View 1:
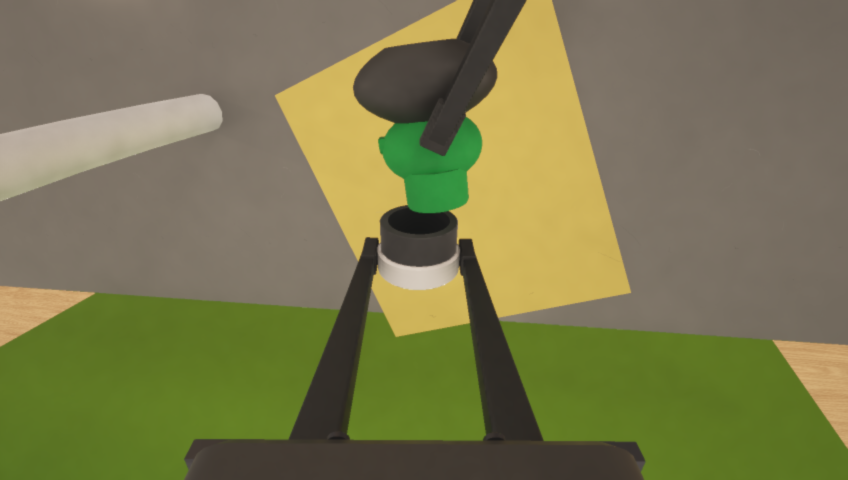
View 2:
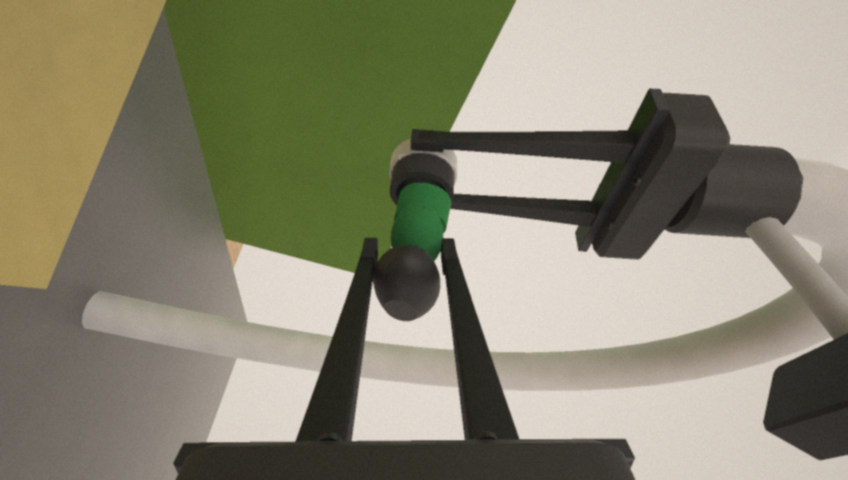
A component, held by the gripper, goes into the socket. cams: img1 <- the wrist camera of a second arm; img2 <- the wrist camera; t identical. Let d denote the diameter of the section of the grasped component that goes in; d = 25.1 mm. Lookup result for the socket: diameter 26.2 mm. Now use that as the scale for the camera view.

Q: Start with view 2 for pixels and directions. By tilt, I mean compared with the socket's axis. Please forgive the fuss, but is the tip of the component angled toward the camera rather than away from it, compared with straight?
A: Yes
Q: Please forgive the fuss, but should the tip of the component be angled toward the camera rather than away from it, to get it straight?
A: No
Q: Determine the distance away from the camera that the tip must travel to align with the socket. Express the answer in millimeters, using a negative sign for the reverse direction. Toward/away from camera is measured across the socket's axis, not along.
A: 7.8
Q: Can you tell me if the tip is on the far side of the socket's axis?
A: No
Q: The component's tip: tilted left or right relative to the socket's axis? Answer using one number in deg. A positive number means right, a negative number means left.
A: 6
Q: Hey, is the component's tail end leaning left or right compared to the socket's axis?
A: Left
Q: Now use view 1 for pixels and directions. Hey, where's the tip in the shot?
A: (438,202)
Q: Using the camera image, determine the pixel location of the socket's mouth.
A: (418,219)
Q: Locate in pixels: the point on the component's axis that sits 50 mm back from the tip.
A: (423,70)
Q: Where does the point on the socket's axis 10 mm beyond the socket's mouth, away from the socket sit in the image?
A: (419,197)
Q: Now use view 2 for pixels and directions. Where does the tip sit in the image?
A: (425,198)
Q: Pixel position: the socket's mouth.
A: (421,194)
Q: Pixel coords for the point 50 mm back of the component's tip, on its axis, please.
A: (405,292)
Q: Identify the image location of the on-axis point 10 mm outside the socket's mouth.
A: (420,209)
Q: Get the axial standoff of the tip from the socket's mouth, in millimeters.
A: 9.0 mm
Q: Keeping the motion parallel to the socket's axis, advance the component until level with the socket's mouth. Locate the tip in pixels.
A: (427,184)
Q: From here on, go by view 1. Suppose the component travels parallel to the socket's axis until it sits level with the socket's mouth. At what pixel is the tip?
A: (437,222)
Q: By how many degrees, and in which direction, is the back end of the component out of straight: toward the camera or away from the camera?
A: 6°, away from the camera
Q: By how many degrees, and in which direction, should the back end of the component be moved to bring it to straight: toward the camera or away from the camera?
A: 6°, toward the camera
